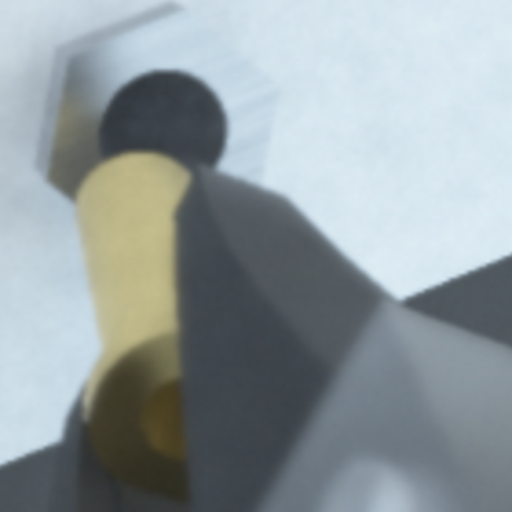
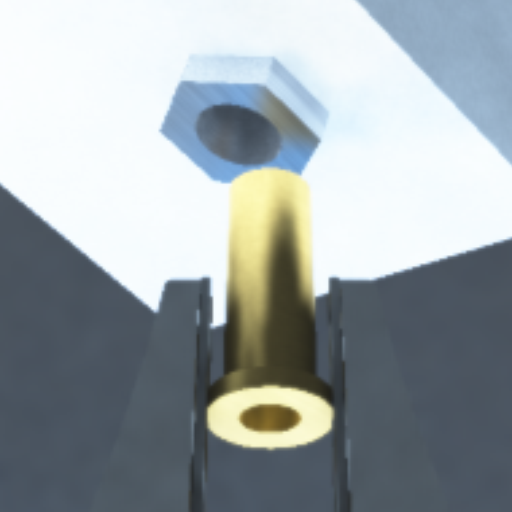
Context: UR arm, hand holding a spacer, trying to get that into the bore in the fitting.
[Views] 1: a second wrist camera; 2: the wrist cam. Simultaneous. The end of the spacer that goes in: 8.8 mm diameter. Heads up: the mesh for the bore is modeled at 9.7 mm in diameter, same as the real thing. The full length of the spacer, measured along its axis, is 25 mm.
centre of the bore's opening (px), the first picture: [163, 134]
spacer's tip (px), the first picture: [138, 209]
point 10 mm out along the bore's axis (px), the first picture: [204, 168]
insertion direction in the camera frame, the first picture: [-0.13, -0.16, 0.98]
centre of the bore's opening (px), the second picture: [238, 135]
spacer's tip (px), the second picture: [270, 194]
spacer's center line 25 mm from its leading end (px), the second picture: [270, 418]
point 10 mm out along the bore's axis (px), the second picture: [212, 208]
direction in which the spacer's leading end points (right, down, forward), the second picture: [0.00, -0.73, 0.69]
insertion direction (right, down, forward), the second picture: [0.25, -0.68, 0.69]
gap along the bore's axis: 5.5 mm
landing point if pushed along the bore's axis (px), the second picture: [282, 154]
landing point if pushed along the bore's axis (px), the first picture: [118, 188]
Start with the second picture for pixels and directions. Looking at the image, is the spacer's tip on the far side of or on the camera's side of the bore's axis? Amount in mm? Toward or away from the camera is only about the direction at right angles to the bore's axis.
far side, 0.6 mm
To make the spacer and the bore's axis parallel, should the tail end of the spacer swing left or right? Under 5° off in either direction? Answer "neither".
left
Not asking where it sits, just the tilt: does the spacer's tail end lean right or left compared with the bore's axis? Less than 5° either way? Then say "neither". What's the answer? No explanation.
right
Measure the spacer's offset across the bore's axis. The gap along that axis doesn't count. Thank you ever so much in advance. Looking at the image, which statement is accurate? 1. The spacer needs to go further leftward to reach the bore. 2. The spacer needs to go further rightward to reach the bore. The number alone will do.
1
